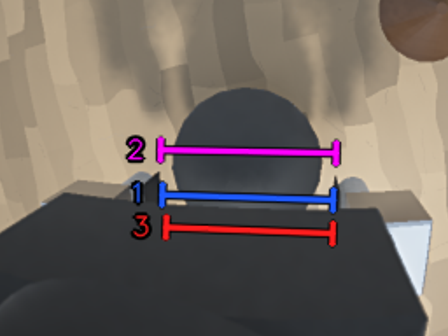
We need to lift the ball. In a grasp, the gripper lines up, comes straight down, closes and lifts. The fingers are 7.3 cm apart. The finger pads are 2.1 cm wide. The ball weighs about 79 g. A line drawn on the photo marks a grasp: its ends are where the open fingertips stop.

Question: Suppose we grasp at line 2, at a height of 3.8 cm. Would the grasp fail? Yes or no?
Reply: No
